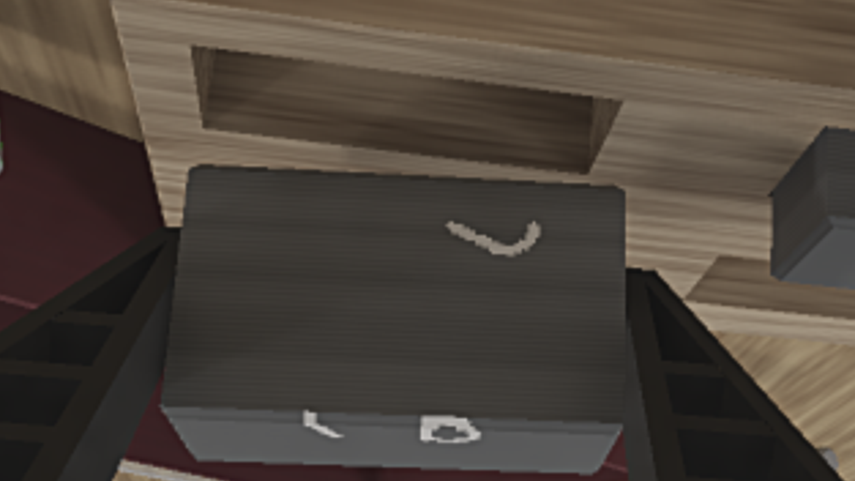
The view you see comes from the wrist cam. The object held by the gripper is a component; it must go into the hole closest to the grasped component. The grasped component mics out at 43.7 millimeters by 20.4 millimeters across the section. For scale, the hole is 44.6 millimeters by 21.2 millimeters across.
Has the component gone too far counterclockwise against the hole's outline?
Yes

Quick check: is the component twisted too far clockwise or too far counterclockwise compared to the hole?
counterclockwise

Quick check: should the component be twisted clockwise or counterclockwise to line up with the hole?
clockwise

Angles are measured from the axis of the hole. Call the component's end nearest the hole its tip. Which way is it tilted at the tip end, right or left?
left

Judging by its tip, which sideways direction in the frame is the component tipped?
Left

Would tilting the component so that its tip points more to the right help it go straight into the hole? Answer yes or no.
yes

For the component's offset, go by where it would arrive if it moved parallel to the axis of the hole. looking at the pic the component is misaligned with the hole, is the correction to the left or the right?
to the left

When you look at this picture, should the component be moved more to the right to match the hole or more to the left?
left

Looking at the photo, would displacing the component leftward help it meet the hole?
Yes
